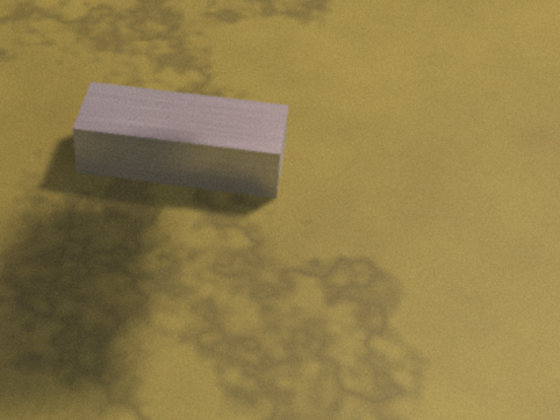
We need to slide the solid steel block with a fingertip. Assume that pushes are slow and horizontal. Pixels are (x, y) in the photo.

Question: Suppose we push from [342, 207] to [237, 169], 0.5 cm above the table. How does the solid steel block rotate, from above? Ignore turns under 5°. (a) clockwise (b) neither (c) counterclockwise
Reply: b
